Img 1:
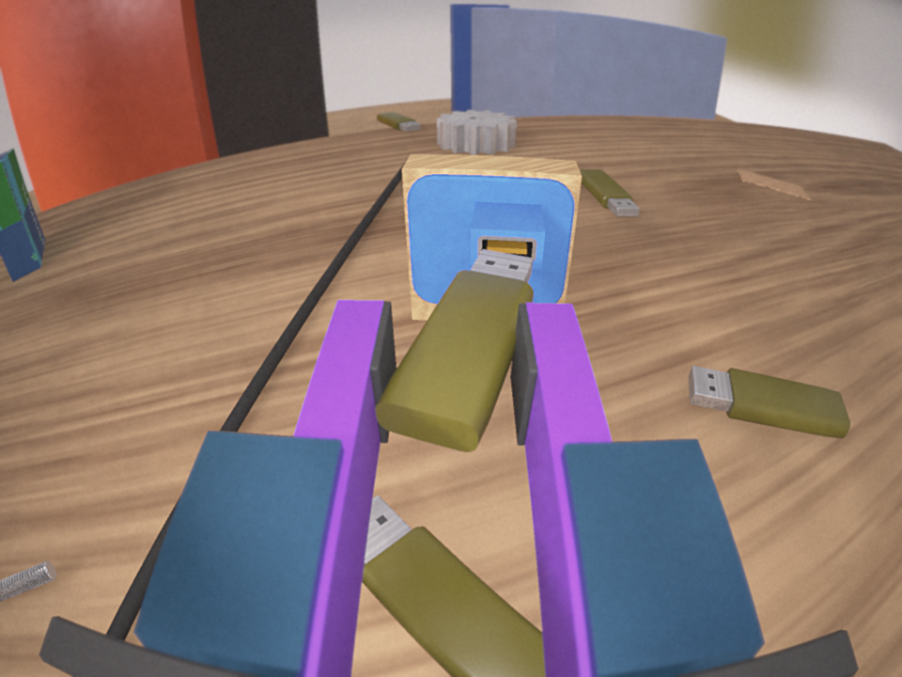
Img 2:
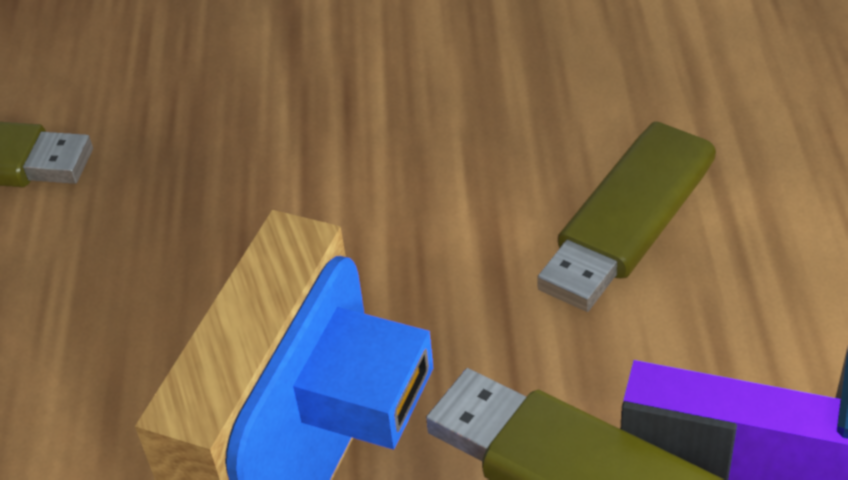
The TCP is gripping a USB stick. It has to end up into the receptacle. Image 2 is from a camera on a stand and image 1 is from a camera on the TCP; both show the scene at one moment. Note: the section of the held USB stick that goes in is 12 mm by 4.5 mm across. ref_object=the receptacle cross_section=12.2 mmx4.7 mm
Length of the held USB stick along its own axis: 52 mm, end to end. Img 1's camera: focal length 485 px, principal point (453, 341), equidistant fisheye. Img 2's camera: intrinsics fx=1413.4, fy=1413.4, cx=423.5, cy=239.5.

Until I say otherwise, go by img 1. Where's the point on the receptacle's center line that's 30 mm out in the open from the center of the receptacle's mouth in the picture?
(506, 323)

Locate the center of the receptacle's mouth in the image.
(507, 249)

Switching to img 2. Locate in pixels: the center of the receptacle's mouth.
(411, 389)

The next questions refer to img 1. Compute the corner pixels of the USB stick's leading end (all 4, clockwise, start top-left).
(482, 248), (533, 257), (531, 274), (481, 265)

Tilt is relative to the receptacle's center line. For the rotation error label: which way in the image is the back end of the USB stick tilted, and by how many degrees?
Left, 13°

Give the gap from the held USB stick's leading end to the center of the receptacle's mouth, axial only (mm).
6

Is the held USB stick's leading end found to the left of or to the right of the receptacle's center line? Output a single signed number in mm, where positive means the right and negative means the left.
0

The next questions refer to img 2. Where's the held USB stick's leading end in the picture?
(446, 399)

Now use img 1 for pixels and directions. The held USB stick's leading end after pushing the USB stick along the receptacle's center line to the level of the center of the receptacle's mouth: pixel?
(507, 249)

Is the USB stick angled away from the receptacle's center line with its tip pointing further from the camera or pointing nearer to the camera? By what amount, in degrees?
1° further

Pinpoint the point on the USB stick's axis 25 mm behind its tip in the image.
(476, 323)

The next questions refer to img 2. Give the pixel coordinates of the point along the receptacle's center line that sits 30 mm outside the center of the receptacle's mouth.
(588, 439)

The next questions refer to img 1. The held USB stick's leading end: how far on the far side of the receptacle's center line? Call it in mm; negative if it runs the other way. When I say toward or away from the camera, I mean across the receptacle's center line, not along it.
0

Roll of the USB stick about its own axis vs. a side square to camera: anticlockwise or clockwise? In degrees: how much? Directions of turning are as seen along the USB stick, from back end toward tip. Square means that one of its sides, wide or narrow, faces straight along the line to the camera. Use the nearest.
18° anticlockwise

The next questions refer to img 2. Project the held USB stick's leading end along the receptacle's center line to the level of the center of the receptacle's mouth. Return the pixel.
(411, 389)

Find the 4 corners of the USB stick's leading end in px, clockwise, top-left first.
(466, 366), (467, 383), (426, 433), (425, 416)

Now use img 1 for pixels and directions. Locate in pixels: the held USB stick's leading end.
(507, 261)
